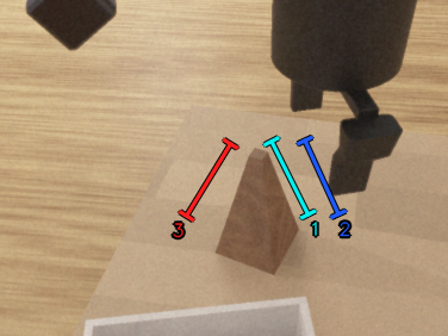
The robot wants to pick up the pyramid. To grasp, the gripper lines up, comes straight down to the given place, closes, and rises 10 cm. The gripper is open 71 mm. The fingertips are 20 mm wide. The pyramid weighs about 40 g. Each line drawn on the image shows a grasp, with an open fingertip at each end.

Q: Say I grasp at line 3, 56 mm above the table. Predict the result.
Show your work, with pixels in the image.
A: Open fingertips: (186, 215) and (230, 143)
Way in: clear.
Between the pads: nothing. They close 10 mm to the side of it.
Answer: The fingers miss it, and close on air.
